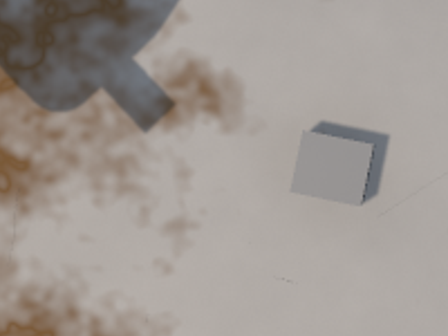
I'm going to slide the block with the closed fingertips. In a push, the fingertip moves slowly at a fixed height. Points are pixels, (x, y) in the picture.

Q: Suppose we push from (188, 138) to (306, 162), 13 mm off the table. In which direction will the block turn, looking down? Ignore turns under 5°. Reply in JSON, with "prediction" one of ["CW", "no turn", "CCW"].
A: {"prediction": "no turn"}
